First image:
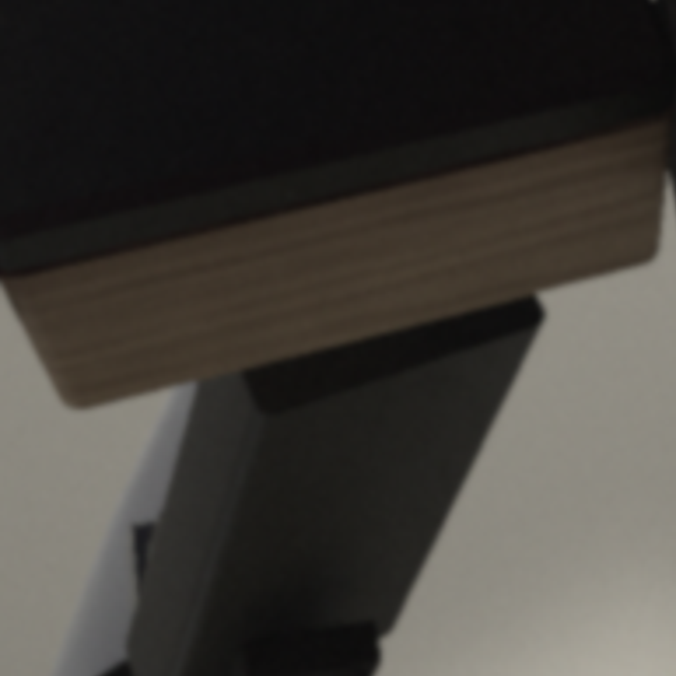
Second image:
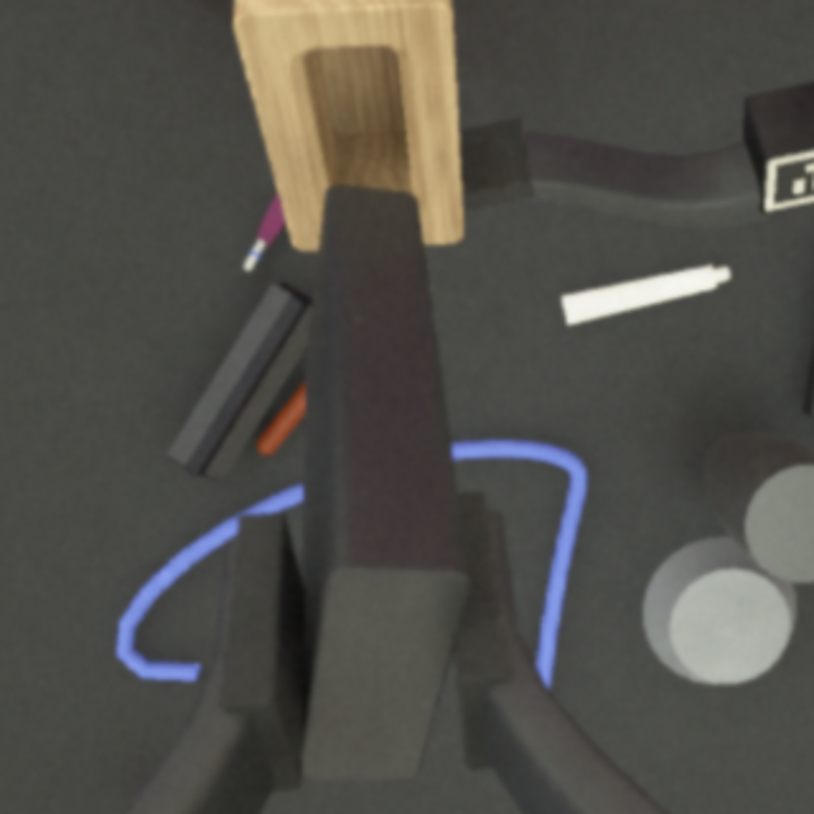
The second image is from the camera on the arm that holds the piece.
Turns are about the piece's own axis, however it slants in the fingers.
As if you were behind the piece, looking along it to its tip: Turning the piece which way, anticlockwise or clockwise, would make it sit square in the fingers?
Anticlockwise

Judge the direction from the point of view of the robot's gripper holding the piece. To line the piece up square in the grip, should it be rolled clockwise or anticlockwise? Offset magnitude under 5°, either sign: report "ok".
Anticlockwise

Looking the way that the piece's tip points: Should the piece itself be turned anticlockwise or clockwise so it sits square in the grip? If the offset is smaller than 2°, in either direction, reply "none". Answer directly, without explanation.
Anticlockwise
